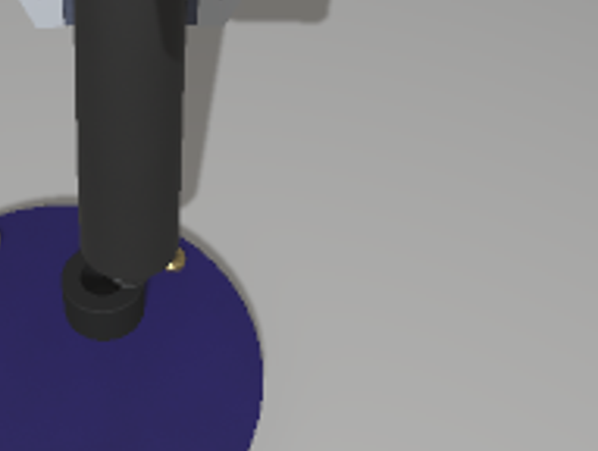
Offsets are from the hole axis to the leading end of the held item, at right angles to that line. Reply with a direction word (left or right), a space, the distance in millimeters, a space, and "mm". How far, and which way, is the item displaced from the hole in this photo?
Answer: right 6 mm

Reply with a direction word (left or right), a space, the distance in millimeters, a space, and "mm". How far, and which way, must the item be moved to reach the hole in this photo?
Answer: left 6 mm
